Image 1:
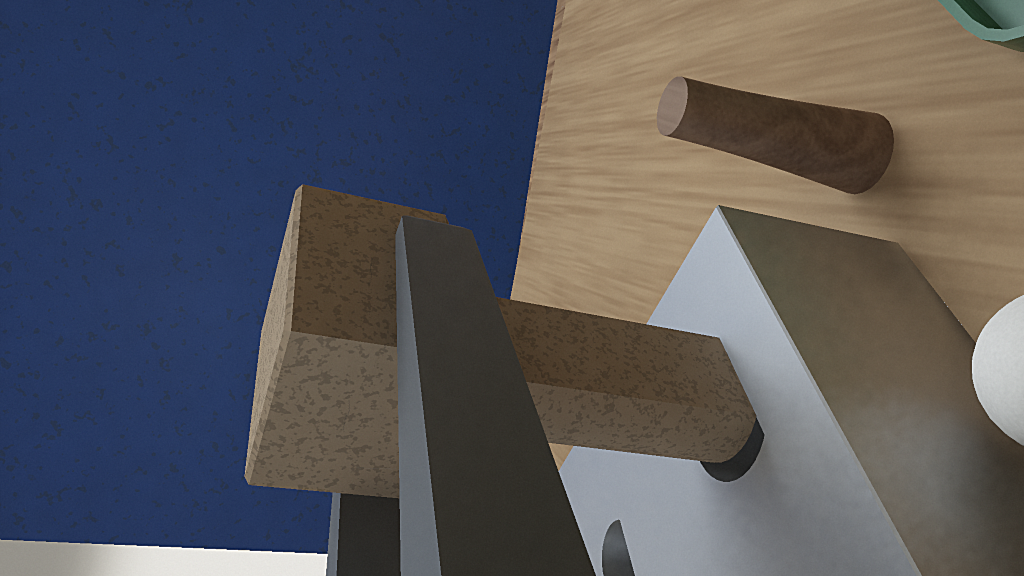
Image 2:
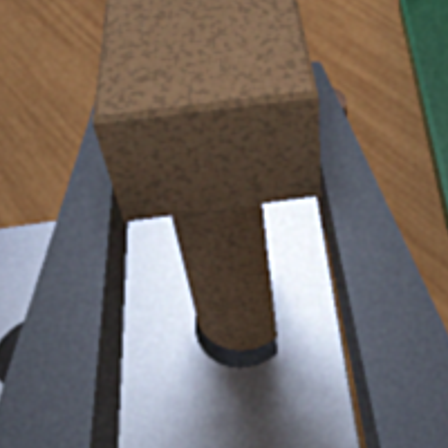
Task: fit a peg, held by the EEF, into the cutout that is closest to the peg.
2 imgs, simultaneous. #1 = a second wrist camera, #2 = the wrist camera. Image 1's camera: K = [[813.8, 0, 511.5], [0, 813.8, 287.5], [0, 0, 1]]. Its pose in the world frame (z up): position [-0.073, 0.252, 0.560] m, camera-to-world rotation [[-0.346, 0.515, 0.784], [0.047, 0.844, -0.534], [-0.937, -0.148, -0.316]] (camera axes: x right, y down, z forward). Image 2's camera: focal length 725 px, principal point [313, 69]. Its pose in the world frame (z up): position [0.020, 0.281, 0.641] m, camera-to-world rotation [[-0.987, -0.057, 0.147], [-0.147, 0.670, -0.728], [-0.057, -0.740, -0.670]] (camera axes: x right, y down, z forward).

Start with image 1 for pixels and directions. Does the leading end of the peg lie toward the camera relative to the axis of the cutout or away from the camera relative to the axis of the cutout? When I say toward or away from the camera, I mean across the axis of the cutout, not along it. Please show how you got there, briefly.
Image 1: leading end at [718, 398], cutout at [726, 415]
Image 2: leading end at [245, 302], cutout at [245, 318]
Let g be the gap along the axis, d the offset away from image 1's camera, and s the offset downward in image 1
s ≈ -3.5 mm
In image 1 it looks 2.0 mm out along the axis: 0.83 g + 0.56 d + 0.01 s = 2.0
In image 2 it looks 1.0 mm across the axis (right is positive): -0.62 d - 0.79 s = 1.0
Solving: g = 0.5 mm, d = 2.8 mm
So: away
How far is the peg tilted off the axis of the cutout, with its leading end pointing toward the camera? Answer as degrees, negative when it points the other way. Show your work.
Leading end at [718, 398]
50 mm back along its center line: [510, 367]
If it were straight, that would be at [507, 372]
The difference has a component of 2.1 px toward the camera
At about 1.61 px/mm, that's 2.1 / 1.61 = 1.3 mm
Its rear end leans asin(1.3 / 50) = 1° that way, so its leading end points away from the camera
So: -1
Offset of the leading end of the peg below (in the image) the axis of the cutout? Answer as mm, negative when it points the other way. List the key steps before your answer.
Leading end at [718, 398], cutout at [726, 415]
Gap along the axis ≈ 0.4 mm
Pushed straight in, it lands at [720, 398]
Its miss has a component of 16.0 px up in the image
Scale that way ≈ 4.56 px/mm
Offset = 16.0 / 4.56 = 3.5 mm
So: -3.5
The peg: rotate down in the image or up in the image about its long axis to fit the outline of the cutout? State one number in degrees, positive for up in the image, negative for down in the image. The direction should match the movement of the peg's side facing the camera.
-1
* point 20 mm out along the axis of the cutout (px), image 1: [645, 406]
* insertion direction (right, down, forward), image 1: [0.94, 0.15, 0.32]
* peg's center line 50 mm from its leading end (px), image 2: [227, 191]
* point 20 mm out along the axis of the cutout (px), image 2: [235, 279]
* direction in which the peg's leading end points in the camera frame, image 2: [0.02, 0.74, 0.67]
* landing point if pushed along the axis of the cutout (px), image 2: [245, 303]
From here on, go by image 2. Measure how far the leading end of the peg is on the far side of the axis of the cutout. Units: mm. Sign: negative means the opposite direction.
4.4
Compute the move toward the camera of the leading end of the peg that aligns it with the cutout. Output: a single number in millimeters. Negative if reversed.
4.4
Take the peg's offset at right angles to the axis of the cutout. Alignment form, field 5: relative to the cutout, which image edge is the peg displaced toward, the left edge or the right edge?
Right edge
